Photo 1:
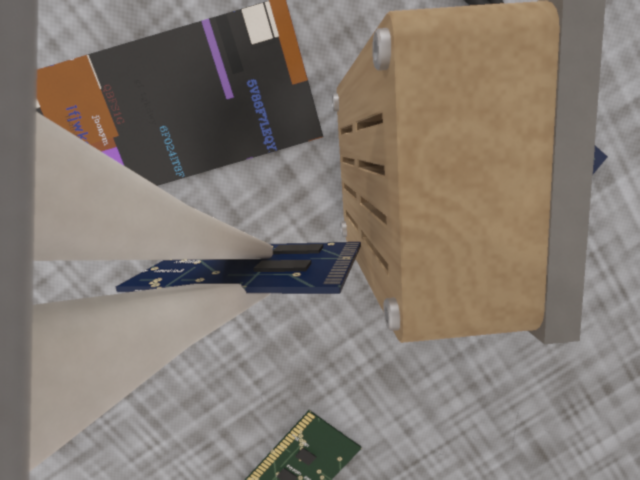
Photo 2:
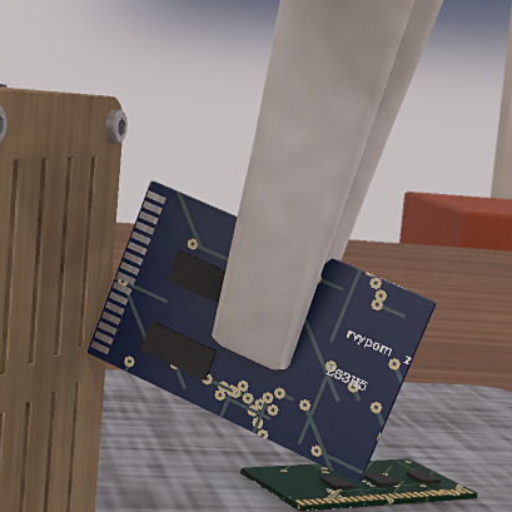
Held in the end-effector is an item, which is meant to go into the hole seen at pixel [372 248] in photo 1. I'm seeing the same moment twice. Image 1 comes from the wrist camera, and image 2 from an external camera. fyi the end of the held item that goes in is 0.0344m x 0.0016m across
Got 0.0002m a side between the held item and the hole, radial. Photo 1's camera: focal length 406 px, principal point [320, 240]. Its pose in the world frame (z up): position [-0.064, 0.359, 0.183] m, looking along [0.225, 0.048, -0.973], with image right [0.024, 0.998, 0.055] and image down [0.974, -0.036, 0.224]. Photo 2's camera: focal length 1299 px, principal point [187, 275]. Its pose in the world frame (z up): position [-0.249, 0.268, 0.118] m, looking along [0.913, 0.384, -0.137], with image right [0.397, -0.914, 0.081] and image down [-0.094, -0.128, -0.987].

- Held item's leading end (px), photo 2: [119, 267]
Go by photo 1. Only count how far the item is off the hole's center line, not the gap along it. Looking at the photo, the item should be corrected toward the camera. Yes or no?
Yes
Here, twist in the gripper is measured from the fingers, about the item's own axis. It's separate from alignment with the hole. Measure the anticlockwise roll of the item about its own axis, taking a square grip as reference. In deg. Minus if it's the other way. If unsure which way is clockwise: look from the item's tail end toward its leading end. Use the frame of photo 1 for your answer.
-18
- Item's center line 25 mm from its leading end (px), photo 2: [240, 322]
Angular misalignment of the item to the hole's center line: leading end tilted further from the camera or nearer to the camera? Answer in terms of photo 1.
Nearer
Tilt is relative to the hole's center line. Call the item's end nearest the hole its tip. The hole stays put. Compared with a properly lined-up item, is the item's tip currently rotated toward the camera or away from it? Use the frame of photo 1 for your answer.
The tip is rotated 16° toward the camera.
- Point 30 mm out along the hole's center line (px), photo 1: [248, 259]
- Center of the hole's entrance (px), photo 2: [87, 252]
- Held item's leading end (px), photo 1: [352, 263]
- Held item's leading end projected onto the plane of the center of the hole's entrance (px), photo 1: [371, 261]
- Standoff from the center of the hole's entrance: 4.8 mm
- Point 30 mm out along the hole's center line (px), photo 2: [243, 273]
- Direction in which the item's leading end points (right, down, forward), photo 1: [0.97, -0.03, -0.24]
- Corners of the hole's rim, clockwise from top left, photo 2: [92, 157], [96, 157], [83, 345], [78, 347]
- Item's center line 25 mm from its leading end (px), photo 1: [258, 264]
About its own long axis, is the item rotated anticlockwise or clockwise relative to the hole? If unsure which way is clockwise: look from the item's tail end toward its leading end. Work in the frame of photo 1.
Clockwise
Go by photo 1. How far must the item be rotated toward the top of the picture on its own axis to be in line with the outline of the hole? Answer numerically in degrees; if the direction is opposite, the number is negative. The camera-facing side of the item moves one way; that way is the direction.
2
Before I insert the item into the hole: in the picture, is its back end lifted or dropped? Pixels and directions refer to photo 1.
Lifted
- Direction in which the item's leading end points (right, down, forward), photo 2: [-0.88, -0.39, 0.28]
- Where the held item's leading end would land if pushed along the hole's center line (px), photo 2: [95, 264]
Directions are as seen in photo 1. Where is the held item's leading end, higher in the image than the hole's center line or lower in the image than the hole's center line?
Lower
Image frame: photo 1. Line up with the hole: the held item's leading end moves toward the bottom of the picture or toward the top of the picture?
Up
